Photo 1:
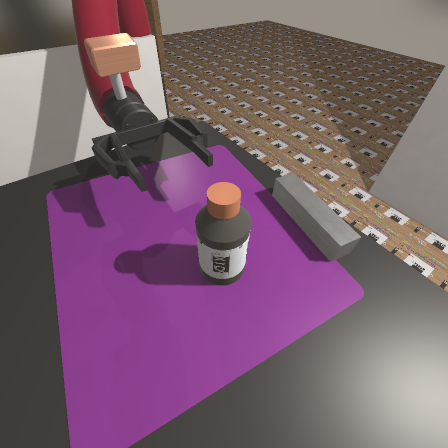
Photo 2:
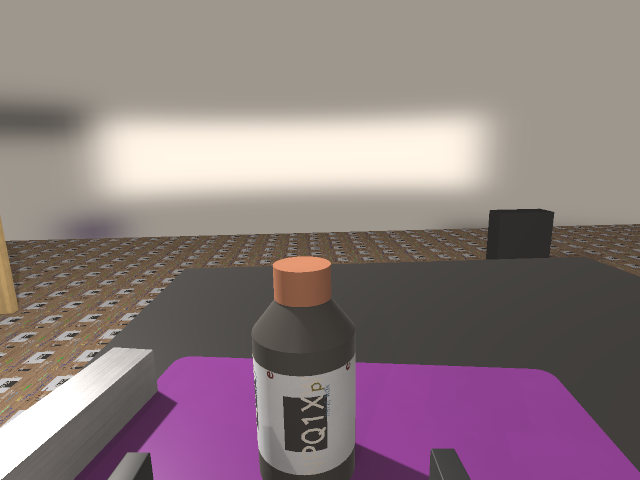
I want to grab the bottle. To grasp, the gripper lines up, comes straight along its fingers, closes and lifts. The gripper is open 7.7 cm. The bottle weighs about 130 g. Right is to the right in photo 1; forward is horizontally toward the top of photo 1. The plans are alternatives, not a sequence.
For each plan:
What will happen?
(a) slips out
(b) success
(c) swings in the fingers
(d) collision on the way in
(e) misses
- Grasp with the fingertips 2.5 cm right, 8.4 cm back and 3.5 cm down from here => d
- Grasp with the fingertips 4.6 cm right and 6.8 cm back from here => b
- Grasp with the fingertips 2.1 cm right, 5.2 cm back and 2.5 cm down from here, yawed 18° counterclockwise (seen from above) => e
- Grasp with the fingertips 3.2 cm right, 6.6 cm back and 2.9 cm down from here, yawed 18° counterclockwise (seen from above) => a
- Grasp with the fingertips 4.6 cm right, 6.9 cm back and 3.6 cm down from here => b
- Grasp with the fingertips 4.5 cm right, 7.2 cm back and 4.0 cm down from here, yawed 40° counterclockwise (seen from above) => b
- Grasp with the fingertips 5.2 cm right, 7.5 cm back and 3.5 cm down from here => b
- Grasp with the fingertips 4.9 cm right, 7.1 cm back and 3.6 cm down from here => b
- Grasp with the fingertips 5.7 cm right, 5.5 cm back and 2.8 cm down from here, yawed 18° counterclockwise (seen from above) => d
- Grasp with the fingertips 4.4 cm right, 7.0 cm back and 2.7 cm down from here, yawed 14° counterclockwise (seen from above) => b
